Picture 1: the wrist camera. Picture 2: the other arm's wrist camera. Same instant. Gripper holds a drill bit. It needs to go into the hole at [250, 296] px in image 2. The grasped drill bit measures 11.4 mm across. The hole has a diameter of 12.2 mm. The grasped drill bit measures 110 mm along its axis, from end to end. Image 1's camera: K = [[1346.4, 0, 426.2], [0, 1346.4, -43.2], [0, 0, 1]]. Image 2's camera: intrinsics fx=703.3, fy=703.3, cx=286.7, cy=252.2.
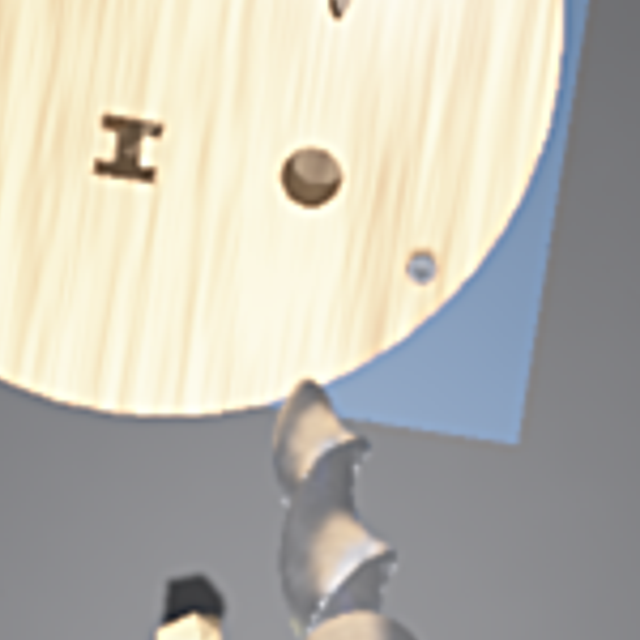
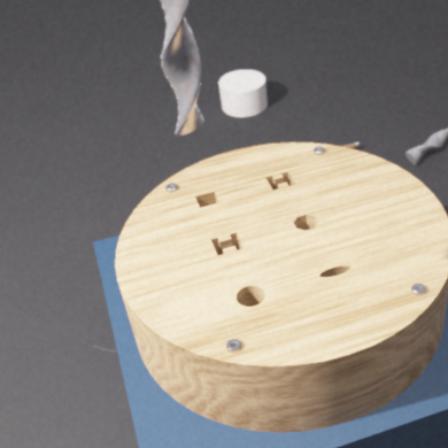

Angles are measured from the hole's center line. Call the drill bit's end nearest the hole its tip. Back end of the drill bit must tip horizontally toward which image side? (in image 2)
Left

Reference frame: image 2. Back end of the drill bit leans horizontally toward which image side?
Right
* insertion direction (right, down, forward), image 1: [-0.02, 0.00, 1.00]
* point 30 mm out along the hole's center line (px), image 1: (299, 206)
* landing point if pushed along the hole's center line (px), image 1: (347, 257)
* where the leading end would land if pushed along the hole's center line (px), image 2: (223, 321)

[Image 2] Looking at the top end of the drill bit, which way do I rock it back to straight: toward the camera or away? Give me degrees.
Away from the camera, 7°

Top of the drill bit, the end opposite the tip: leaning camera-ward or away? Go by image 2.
Camera-ward
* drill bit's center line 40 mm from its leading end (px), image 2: (173, 8)
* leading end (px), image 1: (316, 418)
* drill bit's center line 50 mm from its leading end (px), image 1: (347, 612)
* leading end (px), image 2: (189, 126)

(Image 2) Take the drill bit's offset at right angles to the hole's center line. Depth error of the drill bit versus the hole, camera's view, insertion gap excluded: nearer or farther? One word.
nearer

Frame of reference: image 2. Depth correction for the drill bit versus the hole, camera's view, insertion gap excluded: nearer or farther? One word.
farther
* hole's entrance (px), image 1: (311, 177)
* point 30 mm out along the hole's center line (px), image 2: (243, 241)
